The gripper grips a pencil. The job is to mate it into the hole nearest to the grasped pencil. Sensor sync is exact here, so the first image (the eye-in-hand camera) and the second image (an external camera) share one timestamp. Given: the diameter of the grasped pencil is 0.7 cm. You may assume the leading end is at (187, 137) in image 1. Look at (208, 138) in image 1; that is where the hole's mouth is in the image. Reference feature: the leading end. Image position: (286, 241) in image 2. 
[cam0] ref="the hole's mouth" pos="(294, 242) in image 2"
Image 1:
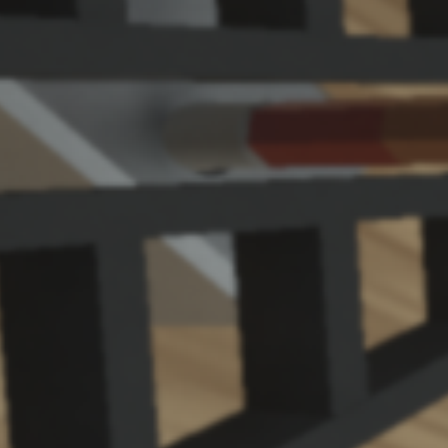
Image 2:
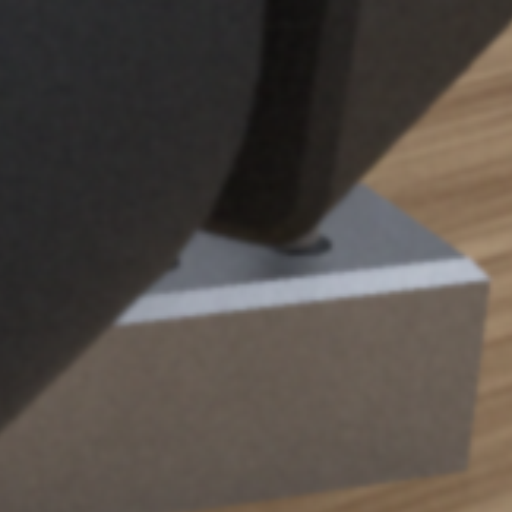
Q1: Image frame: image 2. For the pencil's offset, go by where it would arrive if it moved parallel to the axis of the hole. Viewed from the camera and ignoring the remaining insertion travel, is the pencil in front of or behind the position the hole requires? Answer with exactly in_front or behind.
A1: in_front
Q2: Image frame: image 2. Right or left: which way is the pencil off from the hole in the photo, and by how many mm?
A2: Left, 1 mm
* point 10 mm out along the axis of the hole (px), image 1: (267, 132)
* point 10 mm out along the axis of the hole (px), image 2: (303, 159)
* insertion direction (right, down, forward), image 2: [-0.08, 0.95, 0.31]
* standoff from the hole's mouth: 1 mm
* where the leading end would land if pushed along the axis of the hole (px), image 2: (284, 251)
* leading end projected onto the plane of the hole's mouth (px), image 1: (180, 138)
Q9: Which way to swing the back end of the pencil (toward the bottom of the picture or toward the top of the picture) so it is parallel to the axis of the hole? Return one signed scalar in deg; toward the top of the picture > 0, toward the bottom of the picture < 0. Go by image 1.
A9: +2
